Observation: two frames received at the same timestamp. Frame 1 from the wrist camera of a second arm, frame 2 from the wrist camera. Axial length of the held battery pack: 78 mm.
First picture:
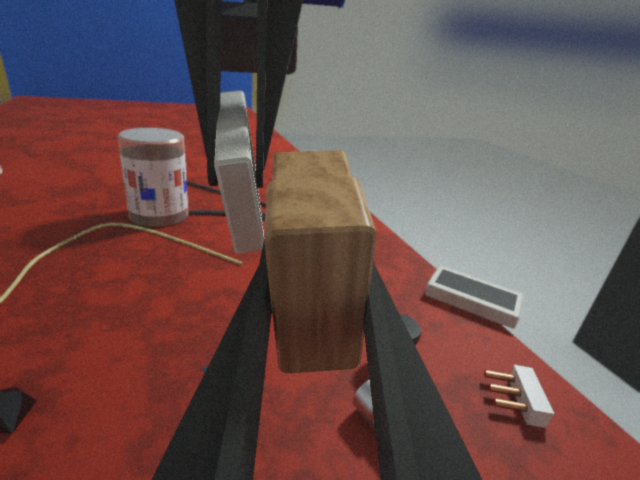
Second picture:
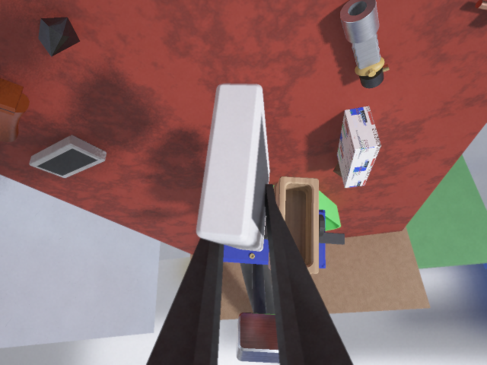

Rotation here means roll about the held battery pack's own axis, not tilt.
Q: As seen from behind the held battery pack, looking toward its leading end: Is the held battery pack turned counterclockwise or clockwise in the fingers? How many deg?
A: Clockwise, 7°
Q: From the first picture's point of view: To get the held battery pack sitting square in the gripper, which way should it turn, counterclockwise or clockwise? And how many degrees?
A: Clockwise, 7°
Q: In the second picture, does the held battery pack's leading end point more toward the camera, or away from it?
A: Away
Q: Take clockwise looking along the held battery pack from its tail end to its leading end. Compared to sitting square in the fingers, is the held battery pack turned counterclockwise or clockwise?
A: Clockwise
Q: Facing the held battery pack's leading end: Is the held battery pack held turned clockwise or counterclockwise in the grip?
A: Counterclockwise
